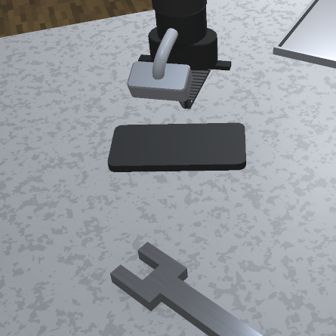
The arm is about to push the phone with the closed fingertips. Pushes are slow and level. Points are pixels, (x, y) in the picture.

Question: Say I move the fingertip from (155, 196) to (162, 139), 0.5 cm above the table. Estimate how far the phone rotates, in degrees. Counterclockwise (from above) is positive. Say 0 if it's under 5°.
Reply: -32

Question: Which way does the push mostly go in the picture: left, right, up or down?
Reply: up
